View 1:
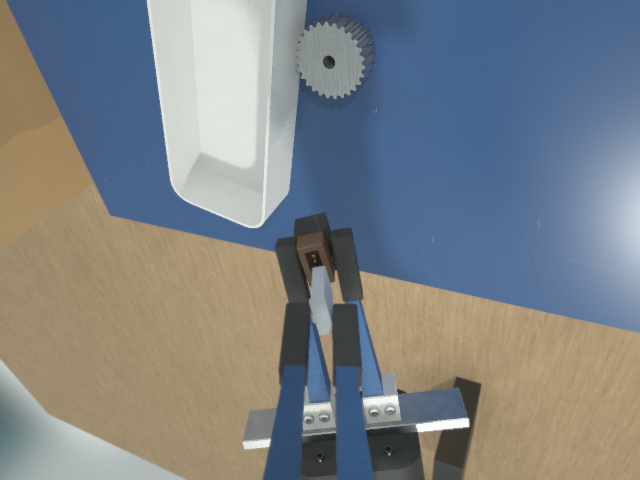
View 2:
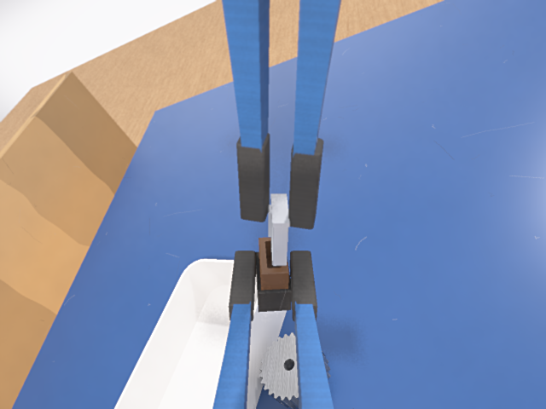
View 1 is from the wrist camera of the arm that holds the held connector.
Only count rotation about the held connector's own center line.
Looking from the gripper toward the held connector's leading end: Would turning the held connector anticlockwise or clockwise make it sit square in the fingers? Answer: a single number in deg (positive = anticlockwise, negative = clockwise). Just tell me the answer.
-14
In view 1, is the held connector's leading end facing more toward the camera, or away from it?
away
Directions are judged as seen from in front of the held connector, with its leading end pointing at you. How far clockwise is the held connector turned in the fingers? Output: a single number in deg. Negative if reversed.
14
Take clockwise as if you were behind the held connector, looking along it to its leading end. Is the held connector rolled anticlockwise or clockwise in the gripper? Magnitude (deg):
anticlockwise, 14°
